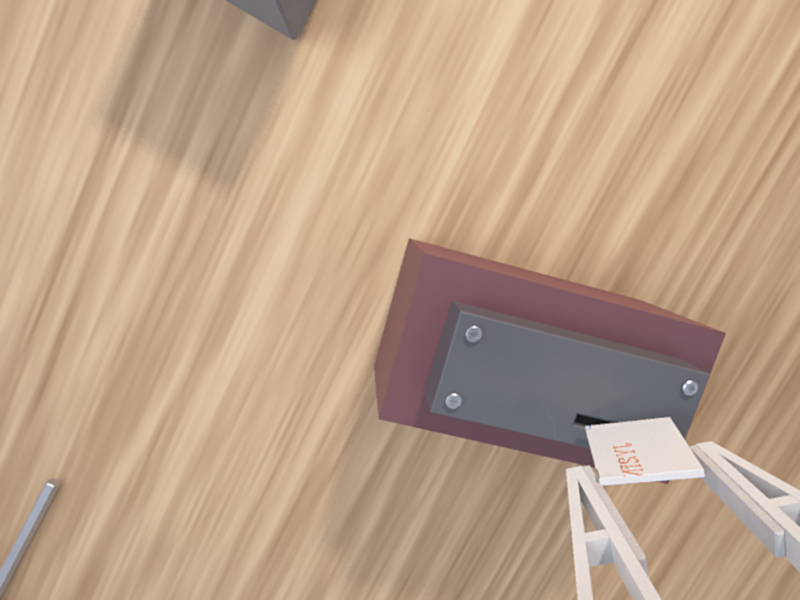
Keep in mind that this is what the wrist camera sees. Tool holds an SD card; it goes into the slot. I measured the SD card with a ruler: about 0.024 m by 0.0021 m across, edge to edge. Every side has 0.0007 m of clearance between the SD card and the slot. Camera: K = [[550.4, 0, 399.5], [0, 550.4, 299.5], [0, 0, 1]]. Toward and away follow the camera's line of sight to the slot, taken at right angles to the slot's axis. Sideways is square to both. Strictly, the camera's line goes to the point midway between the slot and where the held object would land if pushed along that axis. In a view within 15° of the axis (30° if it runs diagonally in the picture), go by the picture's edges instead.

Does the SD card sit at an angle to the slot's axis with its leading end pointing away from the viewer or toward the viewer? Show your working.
Leading end at (627, 424)
30 mm back along its center line: (649, 473)
If it were straight, that would be at (685, 475)
The difference has a component of 22.8 px toward the viewer
At about 3.54 px/mm, that's 22.8 / 3.54 = 6.4 mm
Its tail end leans asin(6.4 / 30) = 12° that way, so its leading end points away from the viewer
Final answer: away
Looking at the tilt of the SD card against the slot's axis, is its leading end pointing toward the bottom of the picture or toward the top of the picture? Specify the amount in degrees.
up, 11 deg
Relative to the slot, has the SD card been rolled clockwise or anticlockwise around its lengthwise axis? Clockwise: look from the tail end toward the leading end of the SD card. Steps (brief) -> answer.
Across its leading end, its midline runs from (585, 429) to (670, 420)
Matched to the slot, that would run from (587, 411) to (667, 438)
So it's rolled about 28° anticlockwise
Final answer: anticlockwise
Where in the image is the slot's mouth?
(613, 428)
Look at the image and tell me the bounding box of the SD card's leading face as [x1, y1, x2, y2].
[585, 416, 670, 432]
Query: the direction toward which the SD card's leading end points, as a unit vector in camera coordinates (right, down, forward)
[0.21, -0.19, 0.96]
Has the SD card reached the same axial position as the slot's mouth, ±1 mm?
no
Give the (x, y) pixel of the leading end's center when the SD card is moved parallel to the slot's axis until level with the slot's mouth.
(617, 416)
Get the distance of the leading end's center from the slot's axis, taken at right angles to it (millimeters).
4.2 mm
